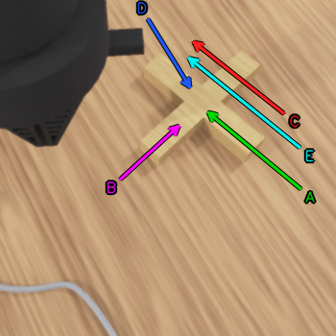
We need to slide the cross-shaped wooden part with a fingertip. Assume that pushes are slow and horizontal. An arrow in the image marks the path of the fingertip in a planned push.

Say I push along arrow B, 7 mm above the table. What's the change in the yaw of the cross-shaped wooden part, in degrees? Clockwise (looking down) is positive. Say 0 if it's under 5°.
0
